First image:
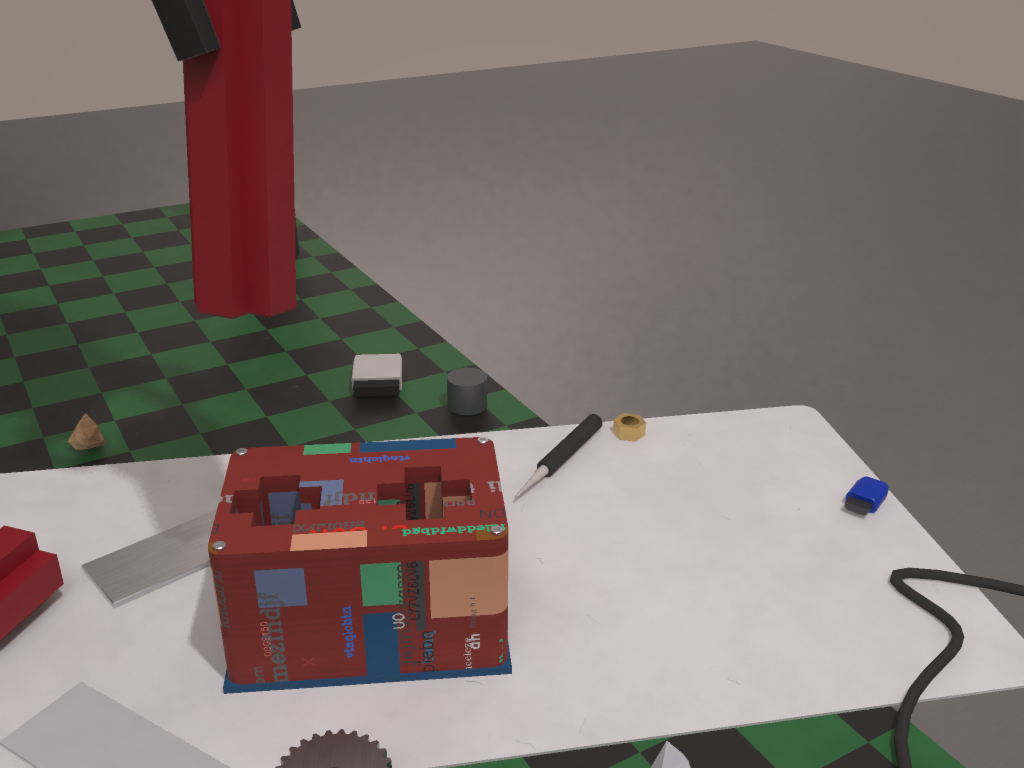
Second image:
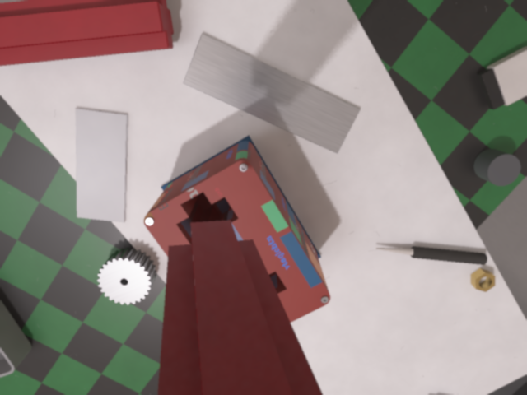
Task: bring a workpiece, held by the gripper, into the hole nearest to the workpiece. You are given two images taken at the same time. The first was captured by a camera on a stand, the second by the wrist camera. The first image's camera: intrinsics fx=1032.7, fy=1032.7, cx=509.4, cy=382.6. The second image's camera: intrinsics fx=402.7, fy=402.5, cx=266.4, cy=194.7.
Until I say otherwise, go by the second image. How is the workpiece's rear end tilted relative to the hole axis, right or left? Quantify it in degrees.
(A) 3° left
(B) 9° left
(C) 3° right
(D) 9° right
D
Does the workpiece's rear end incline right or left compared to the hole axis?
right
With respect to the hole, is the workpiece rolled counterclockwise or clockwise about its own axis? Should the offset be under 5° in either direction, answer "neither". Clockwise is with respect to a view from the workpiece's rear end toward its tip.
clockwise
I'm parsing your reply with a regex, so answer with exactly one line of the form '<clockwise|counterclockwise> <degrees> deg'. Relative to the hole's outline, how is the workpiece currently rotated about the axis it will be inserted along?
clockwise 30 deg
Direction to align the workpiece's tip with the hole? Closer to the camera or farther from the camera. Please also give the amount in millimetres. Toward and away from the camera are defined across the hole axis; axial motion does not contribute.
farther, 19.0 mm
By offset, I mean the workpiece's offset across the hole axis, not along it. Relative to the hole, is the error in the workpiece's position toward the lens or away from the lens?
Toward the lens
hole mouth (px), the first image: (276,499)
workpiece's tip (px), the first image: (245,307)
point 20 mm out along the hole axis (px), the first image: (272,464)
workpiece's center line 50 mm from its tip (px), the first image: (241,195)
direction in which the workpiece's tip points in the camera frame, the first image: [-0.05, 0.95, 0.30]
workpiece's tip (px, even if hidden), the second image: (212,259)
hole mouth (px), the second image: (207,221)
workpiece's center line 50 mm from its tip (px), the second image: (221,313)
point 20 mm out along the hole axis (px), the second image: (204,232)
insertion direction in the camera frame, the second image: [-0.02, -0.31, 0.95]
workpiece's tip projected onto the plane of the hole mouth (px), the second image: (225,200)
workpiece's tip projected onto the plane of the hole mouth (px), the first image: (266,477)
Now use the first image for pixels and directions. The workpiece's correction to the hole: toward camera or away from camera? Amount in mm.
Toward camera, 20.6 mm.
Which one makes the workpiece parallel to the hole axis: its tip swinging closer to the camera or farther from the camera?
farther
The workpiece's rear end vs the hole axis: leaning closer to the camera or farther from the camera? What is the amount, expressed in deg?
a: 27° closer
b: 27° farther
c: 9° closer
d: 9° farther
d
